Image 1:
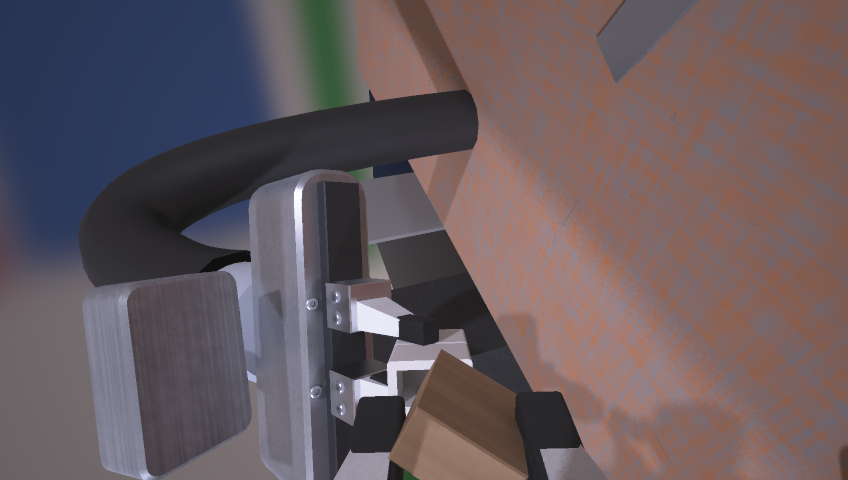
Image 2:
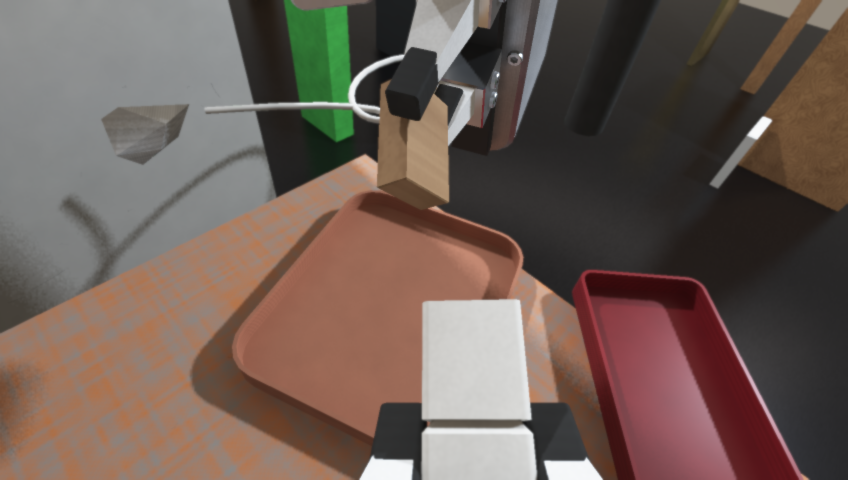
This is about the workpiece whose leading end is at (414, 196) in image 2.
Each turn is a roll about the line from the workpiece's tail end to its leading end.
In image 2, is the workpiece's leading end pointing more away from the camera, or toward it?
Toward
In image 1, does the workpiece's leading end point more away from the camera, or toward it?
Away
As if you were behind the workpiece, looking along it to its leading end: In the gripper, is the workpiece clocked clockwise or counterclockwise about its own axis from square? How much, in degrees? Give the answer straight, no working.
31° clockwise
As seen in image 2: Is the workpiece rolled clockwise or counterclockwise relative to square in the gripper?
Counterclockwise
